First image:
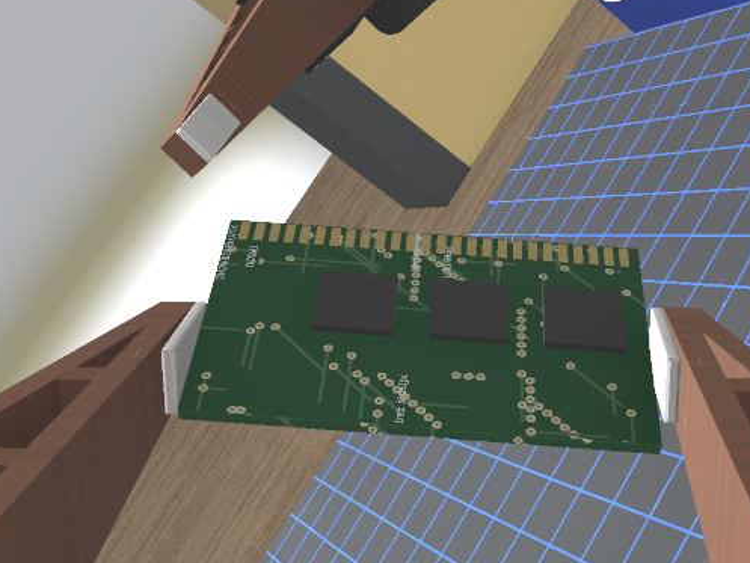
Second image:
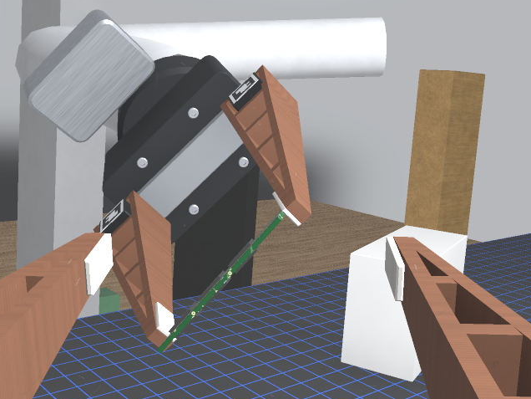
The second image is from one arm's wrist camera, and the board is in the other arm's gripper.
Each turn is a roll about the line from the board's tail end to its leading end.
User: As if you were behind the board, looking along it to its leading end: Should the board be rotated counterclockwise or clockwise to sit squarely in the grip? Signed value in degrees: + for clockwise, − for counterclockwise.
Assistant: -5
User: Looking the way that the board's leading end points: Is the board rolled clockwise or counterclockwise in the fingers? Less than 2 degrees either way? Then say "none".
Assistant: Clockwise
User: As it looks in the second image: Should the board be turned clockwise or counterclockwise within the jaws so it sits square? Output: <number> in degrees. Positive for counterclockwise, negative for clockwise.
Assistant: -5
